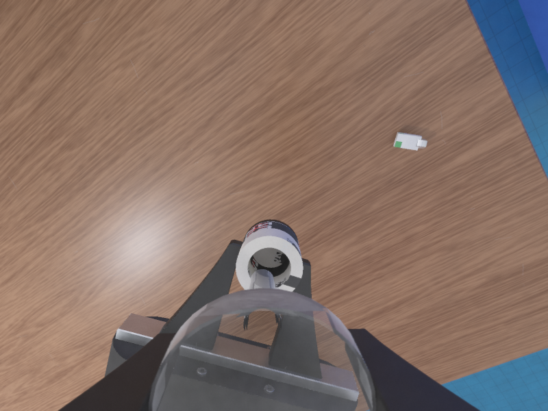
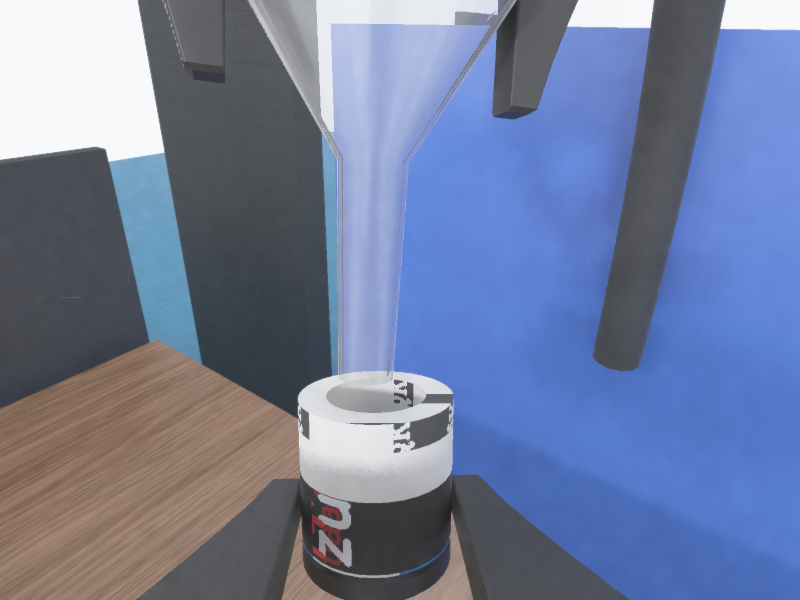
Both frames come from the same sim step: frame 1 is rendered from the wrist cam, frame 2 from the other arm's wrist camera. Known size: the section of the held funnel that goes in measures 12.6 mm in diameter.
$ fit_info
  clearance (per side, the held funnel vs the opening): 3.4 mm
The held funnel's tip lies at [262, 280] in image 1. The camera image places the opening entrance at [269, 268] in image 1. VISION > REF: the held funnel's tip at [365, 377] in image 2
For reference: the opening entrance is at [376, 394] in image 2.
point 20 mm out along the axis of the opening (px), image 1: [268, 286]
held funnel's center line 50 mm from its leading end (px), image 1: [262, 342]
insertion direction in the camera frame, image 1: [0.01, -0.18, 0.98]
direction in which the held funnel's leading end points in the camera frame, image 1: [-0.04, -0.16, 0.99]
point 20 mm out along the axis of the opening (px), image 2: [375, 292]
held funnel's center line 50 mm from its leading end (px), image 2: [375, 94]
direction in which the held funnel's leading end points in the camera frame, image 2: [-0.04, 0.99, 0.13]
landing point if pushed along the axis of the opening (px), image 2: [365, 402]
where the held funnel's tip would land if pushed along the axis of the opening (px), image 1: [262, 276]

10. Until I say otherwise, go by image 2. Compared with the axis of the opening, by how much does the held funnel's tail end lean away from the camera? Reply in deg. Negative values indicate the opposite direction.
+2

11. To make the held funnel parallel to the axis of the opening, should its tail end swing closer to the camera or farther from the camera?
closer

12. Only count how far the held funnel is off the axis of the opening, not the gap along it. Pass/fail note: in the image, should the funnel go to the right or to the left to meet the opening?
To the right

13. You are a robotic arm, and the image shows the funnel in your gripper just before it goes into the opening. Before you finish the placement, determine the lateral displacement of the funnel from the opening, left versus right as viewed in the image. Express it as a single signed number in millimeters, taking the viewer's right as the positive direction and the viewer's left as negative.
-2.0 mm

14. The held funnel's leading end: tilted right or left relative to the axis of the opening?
left

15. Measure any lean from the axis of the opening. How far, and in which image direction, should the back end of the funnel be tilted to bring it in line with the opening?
2° to the left

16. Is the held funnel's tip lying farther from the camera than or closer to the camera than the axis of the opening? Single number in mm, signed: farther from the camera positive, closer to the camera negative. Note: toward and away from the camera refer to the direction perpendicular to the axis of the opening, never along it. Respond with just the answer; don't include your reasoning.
-4.2

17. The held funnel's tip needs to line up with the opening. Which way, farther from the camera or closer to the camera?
farther
